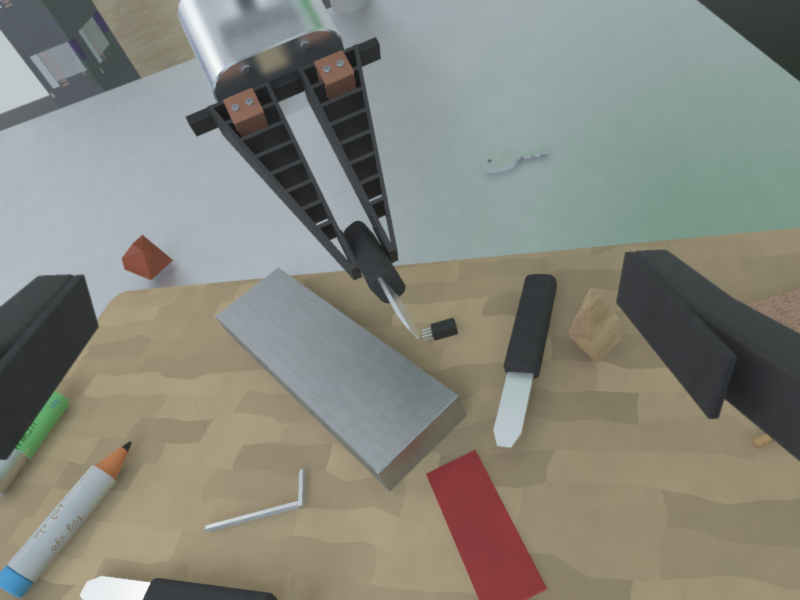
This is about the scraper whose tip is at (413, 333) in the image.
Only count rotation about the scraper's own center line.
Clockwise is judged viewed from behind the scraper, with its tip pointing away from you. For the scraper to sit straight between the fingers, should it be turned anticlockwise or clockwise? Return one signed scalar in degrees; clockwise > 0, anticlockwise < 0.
-19
